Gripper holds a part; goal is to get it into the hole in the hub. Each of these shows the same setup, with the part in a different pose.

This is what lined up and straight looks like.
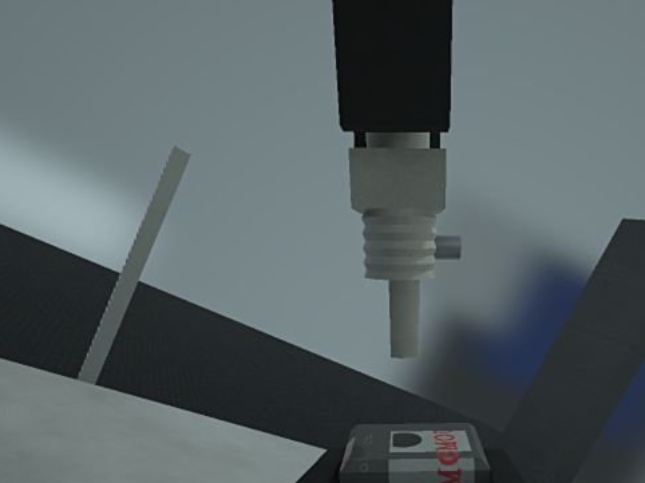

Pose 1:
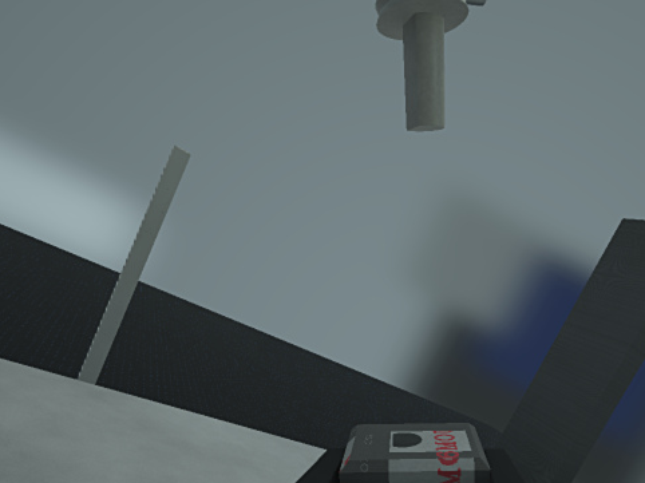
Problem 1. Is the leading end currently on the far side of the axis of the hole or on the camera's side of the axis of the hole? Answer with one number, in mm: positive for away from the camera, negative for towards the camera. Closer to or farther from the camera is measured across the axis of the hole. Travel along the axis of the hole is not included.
0
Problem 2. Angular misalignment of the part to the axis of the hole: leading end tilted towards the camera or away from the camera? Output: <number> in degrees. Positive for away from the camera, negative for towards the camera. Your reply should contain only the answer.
4
